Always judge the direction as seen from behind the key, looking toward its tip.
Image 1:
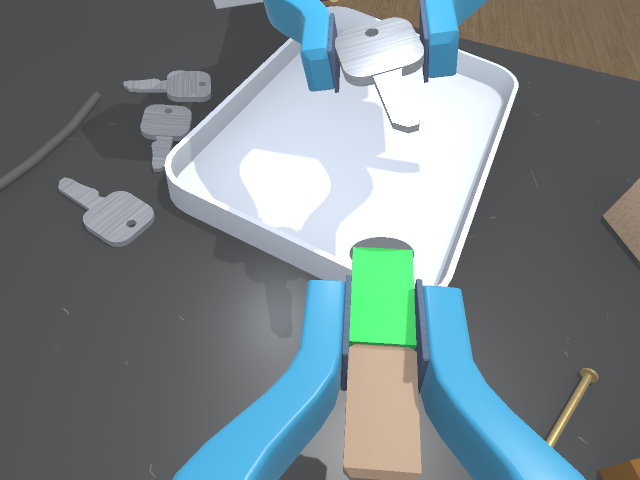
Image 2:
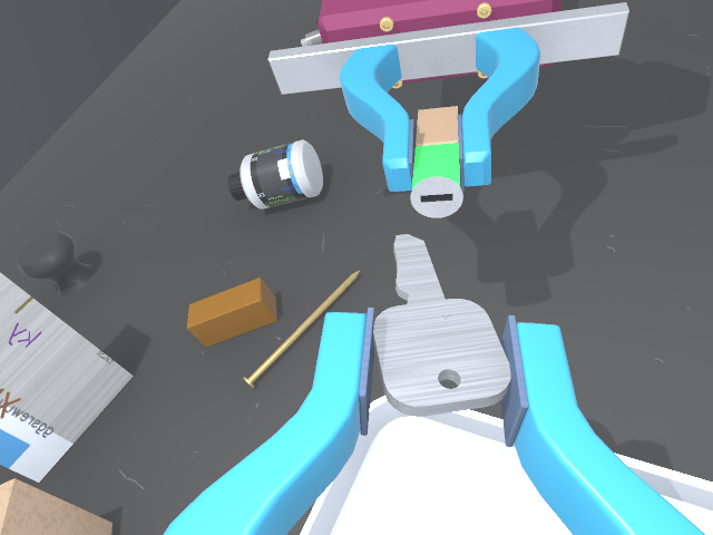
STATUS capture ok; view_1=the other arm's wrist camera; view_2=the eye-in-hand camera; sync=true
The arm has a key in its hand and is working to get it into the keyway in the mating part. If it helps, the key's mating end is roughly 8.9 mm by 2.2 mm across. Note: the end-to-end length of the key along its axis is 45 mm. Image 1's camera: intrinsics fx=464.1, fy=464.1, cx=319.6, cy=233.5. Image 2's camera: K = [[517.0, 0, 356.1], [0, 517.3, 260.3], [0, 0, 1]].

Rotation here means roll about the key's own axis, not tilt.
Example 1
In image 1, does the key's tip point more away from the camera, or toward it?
toward
